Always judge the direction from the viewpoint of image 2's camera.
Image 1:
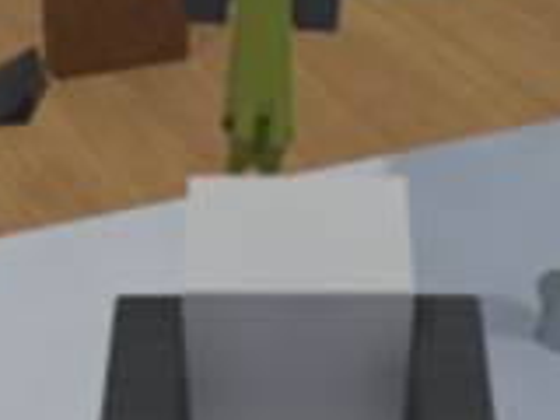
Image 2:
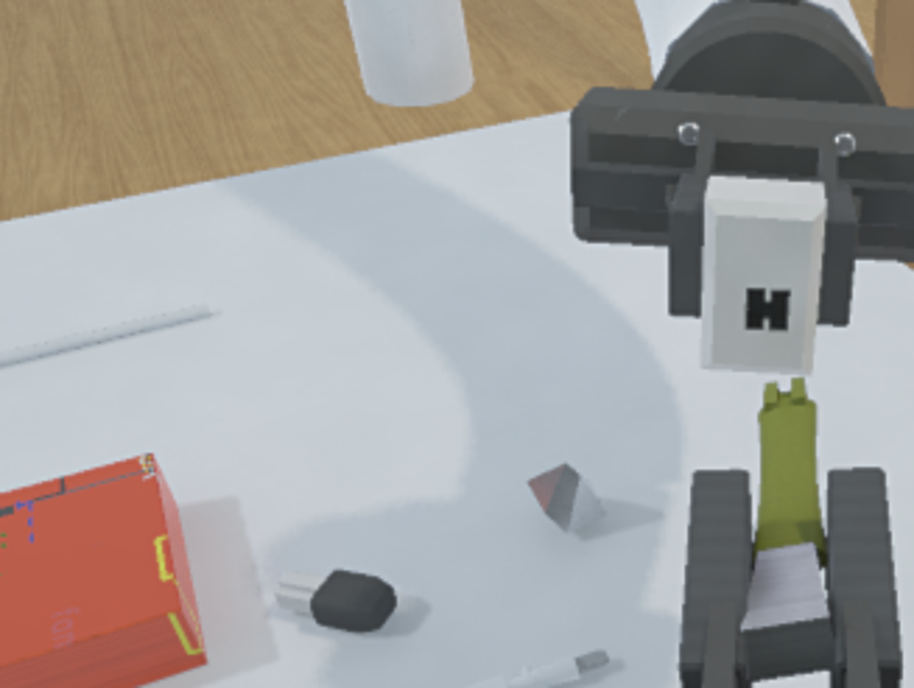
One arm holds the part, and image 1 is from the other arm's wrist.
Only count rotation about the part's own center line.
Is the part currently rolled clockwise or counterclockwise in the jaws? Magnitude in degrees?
Counterclockwise, 10°
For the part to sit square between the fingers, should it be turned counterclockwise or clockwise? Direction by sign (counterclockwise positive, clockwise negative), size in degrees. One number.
-10
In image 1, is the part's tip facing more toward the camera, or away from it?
Toward
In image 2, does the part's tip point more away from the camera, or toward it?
Away
